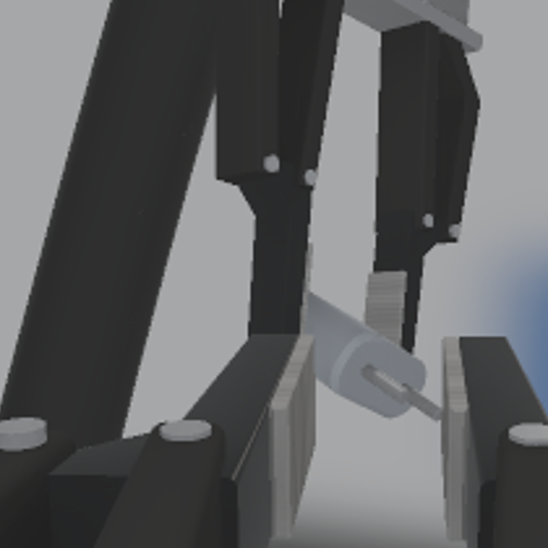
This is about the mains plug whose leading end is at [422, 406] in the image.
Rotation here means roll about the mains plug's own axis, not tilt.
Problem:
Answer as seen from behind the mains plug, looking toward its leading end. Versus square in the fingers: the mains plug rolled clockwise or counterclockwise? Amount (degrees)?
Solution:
12 deg counterclockwise
